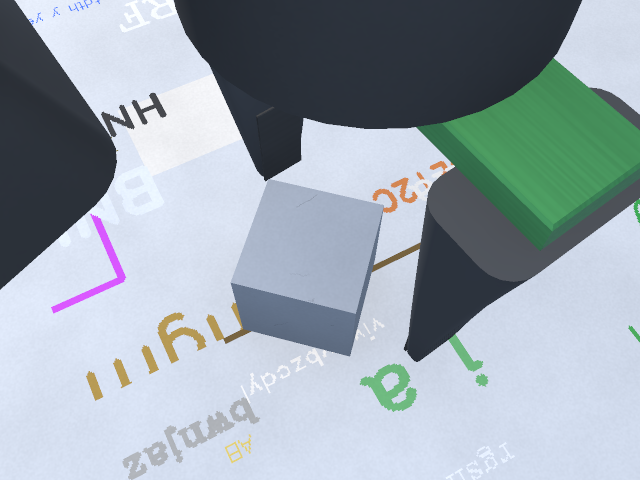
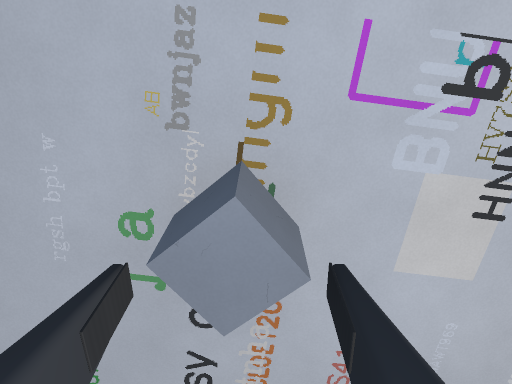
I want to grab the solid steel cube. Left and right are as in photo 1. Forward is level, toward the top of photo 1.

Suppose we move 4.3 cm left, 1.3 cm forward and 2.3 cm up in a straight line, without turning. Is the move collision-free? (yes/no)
no
